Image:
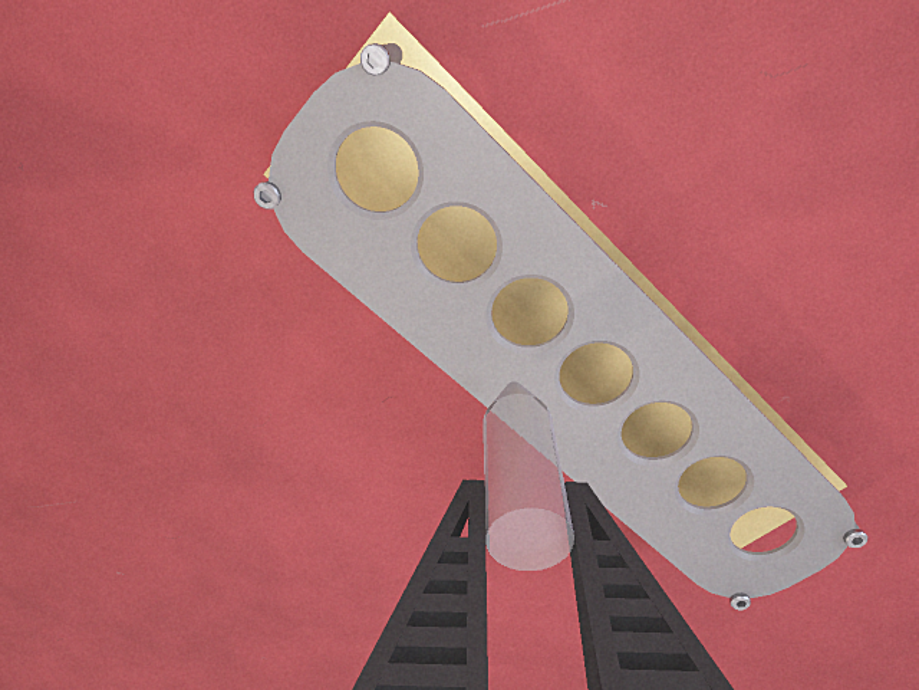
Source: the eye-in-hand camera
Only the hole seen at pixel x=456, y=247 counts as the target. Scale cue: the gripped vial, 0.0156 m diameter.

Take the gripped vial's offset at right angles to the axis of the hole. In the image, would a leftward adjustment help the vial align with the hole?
Yes
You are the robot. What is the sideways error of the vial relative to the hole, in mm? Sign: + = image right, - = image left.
+15.2 mm
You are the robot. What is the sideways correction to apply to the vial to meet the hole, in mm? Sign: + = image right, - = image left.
-15.2 mm
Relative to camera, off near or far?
Far
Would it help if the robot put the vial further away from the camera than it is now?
No
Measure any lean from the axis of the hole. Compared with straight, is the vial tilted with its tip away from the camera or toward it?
It's tilted with its tip toward the camera.
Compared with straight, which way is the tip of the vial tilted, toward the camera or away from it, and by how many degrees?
Toward the camera, 2°
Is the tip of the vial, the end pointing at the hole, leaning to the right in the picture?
No
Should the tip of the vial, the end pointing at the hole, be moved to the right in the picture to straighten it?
Yes
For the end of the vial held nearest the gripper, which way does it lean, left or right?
right
